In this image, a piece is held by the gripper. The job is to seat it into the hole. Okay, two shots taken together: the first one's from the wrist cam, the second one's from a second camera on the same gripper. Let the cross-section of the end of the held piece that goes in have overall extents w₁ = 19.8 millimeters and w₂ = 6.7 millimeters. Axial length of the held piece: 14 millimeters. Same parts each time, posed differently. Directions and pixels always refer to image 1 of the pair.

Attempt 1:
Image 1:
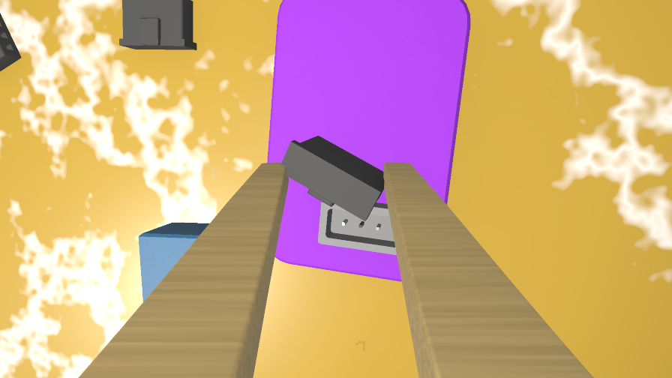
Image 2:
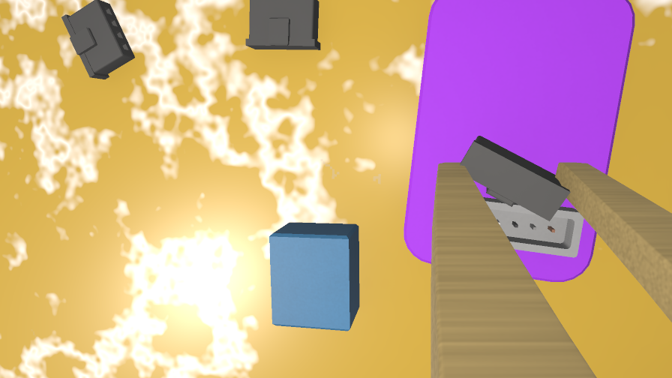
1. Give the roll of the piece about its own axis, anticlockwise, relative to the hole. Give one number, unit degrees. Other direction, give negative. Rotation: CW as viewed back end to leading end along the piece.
-22.2
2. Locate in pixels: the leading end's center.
(347, 167)
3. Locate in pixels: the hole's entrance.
(368, 228)
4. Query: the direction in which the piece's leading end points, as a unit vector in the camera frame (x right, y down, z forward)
[0.31, -0.25, 0.92]

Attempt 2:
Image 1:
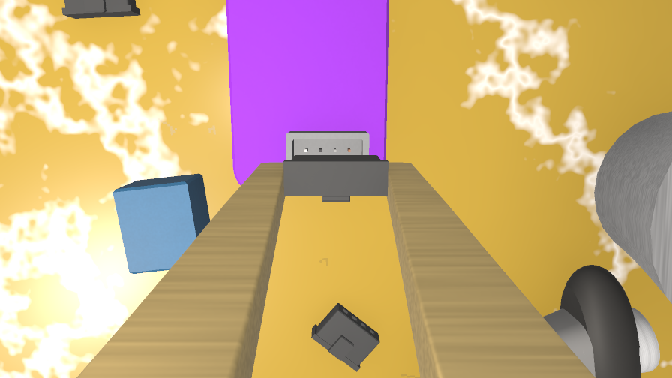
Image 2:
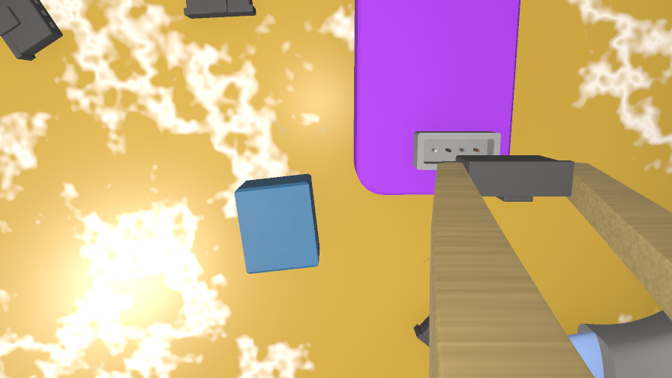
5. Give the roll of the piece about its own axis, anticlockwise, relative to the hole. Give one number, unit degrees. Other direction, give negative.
0.0
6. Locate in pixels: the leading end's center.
(335, 169)
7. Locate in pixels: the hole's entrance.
(327, 151)
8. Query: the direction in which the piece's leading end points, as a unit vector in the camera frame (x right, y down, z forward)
[0.00, -0.19, 0.98]

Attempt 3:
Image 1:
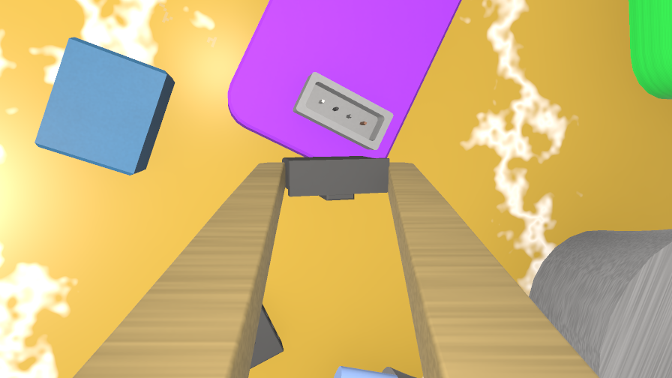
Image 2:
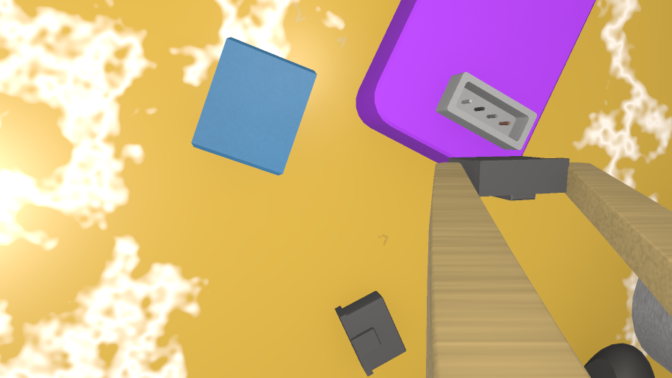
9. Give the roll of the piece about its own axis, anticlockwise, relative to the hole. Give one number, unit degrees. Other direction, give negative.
26.6
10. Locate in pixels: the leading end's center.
(324, 170)
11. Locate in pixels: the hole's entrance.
(345, 111)
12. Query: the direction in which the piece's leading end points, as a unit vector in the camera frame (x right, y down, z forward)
[-0.27, -0.13, 0.95]

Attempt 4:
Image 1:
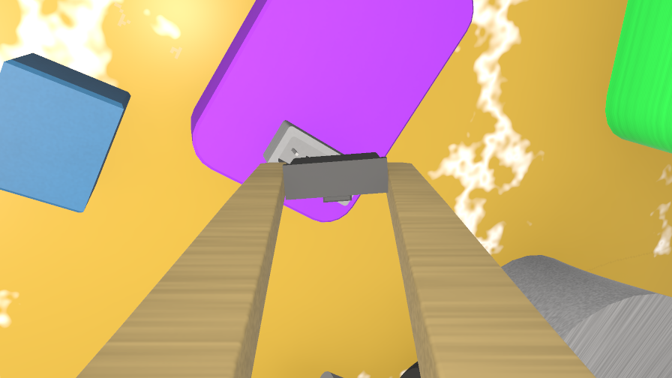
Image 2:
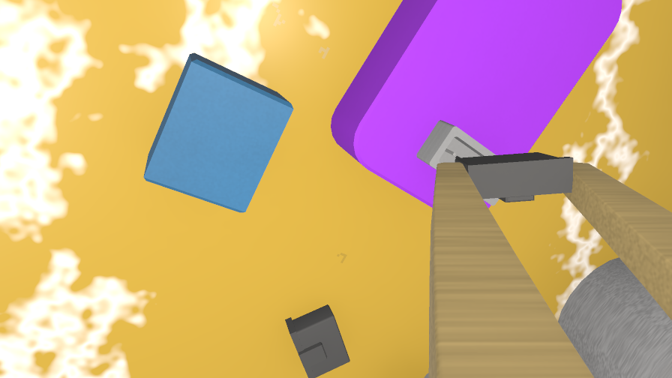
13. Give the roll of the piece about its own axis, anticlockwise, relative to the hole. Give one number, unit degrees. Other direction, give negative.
36.7
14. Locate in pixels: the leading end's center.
(335, 169)
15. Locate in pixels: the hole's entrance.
(319, 168)
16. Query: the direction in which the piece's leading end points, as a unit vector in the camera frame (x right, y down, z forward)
[0.00, -0.19, 0.98]

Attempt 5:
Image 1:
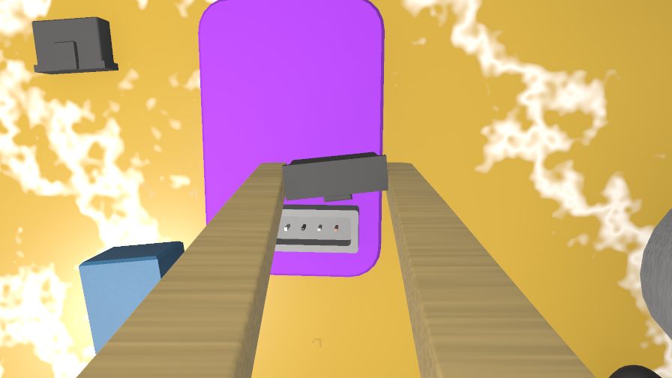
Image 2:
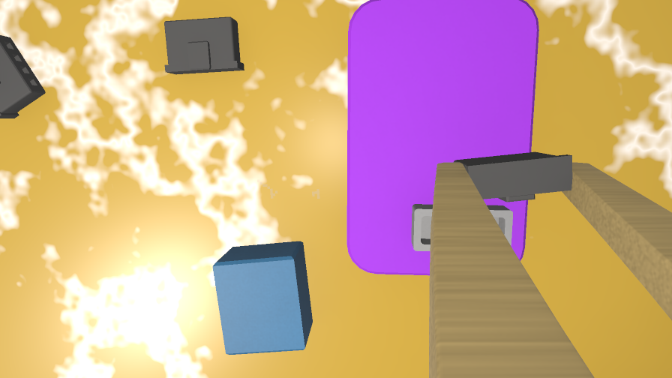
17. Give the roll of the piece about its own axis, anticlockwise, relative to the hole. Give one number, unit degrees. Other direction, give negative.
5.8
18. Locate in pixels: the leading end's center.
(334, 170)
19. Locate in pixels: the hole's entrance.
(310, 231)
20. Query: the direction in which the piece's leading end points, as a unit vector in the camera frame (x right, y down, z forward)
[-0.02, -0.16, 0.99]

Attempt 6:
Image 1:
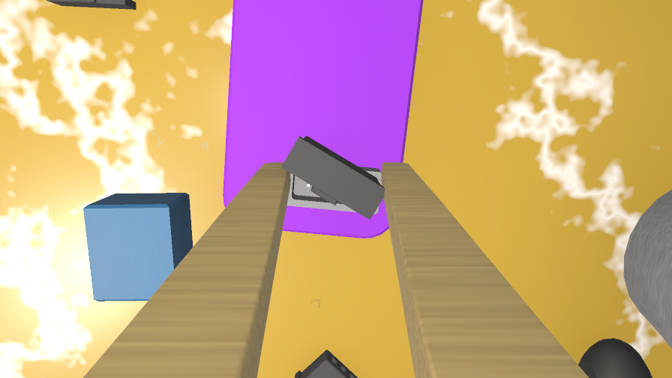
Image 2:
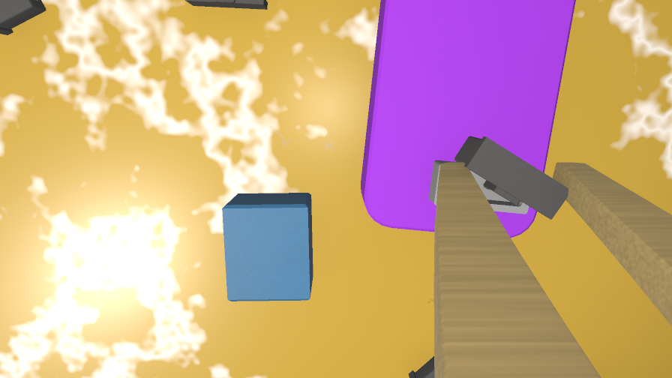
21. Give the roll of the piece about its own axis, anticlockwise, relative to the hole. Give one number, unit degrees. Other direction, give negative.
-25.5
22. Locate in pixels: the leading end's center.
(335, 169)
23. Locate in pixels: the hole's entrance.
(333, 189)
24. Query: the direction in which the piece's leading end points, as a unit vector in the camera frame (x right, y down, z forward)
[0.00, -0.19, 0.98]
